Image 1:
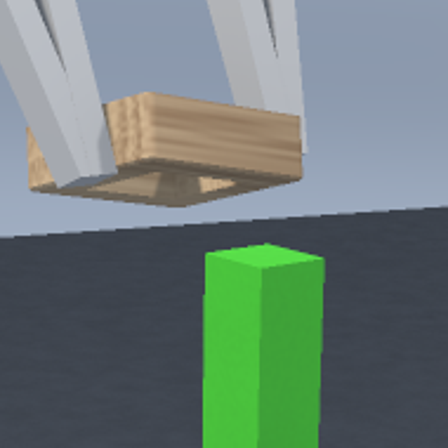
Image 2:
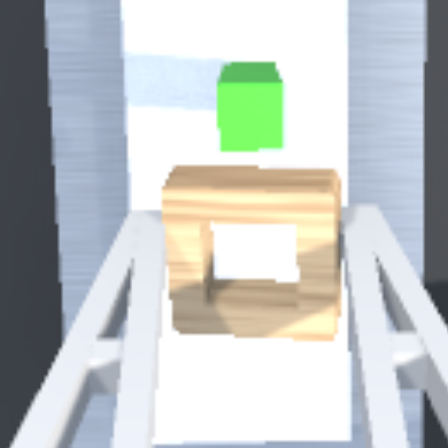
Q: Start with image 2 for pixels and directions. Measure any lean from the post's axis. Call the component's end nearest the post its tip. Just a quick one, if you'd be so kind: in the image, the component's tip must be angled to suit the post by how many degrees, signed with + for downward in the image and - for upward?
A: +17°
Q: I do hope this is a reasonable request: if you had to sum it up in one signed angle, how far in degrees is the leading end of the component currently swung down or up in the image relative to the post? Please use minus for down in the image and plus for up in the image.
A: +17°
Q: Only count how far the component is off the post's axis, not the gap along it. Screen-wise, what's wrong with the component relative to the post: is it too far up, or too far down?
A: It's too far down on the screen.
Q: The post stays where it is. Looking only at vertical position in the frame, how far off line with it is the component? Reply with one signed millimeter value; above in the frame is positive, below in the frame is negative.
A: -15.2 mm
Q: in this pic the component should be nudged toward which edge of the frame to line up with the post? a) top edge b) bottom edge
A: a
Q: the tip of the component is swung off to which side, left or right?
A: right
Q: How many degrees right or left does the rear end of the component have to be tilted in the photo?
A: 10° right.
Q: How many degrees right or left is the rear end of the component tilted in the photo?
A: 10° left.
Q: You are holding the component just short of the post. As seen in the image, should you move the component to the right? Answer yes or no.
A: No
